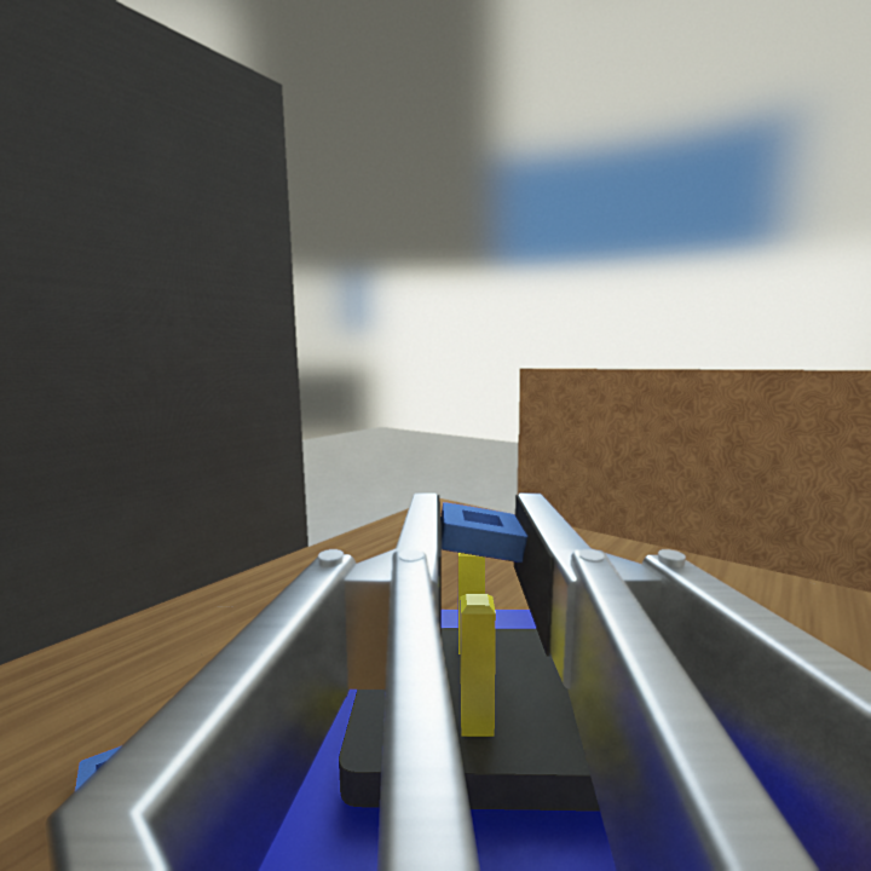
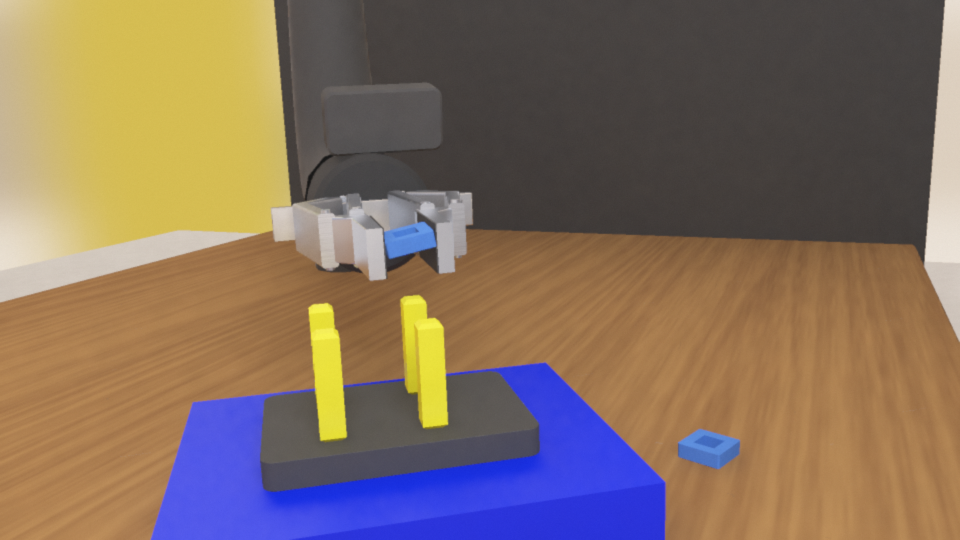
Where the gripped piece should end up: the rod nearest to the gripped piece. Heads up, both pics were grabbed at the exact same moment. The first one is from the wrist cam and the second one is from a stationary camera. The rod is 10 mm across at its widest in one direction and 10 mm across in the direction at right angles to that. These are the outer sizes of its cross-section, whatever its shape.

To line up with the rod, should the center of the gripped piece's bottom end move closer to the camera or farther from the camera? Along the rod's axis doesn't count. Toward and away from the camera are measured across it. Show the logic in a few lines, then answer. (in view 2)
View 2: bottom at (408, 247), rod at (412, 297)
View 1: bottom at (477, 542), rod at (477, 599)
Let g be the gap along the axis, d the offset away from view 2's camera, and s the offset to the right in view 2
s ≈ -0.5 mm
In view 2 it looks 22.3 mm out along the axis: 0.97 g + 0.24 d = 22.3
In view 1 it looks 14.8 mm out along the axis: 0.88 g - 0.48 d + 0.04 s = 14.8
Solving: g = 21.1 mm, d = 7.8 mm
Answer: closer
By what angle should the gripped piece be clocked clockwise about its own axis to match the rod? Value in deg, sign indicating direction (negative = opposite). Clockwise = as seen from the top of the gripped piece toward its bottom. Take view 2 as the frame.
2
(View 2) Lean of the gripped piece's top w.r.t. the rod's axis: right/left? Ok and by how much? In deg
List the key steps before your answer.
Bottom at (408, 247)
10 mm back along its center line: (403, 226)
If it were straight, that would be at (407, 225)
The difference has a component of 3.8 px left
At about 2.28 px/mm, that's 3.8 / 2.28 = 1.7 mm
Its top leans asin(1.7 / 10) = 10° that way, so its bottom points right
Answer: 10° left
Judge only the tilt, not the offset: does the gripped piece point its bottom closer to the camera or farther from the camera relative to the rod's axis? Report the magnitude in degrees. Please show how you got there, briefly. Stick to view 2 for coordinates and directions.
If it were straight, the gripped piece would be seen about 80° from end-on
It's seen about 75° from end-on
Its top leans 80 - 75 = 5° closer to the camera, so its bottom points farther from the camera
Answer: 5° farther
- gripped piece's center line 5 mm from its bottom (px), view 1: (480, 525)
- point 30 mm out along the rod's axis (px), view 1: (477, 503)
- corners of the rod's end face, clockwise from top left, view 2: (404, 296), (419, 295), (421, 298), (406, 299)
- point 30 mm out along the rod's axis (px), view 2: (409, 230)
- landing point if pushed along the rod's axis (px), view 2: (411, 293)
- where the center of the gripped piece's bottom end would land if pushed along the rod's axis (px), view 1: (477, 613)
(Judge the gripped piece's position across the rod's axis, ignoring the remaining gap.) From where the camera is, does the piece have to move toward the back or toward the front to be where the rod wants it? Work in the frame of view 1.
back
